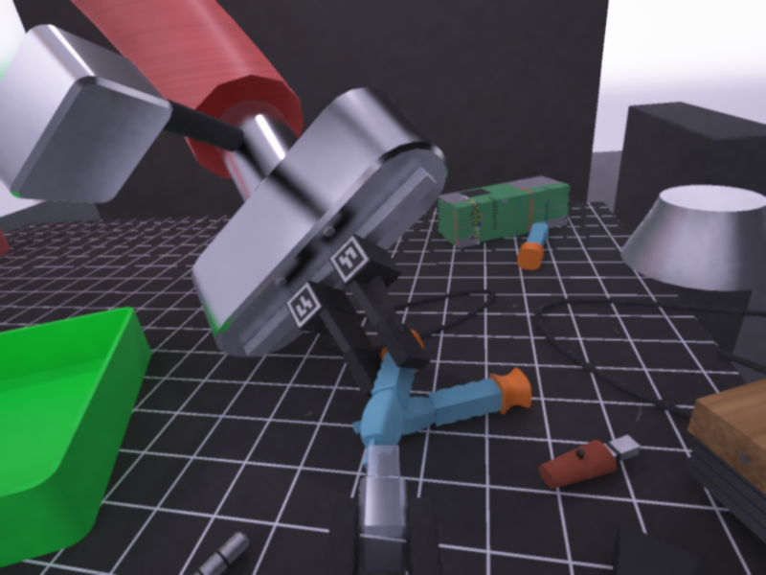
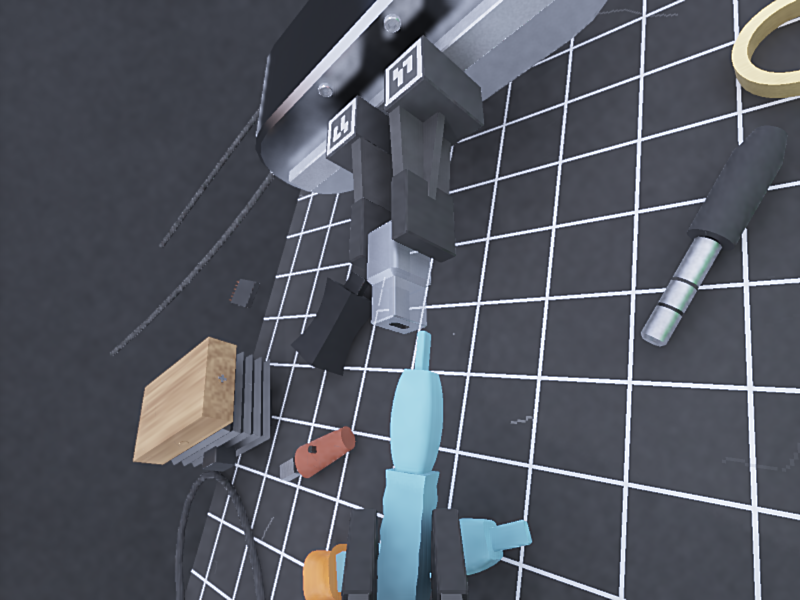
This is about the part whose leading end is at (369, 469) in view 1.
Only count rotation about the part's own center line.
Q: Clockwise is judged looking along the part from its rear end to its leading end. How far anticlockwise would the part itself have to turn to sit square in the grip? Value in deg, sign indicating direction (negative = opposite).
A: -21.8
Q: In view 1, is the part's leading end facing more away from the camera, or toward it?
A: Toward
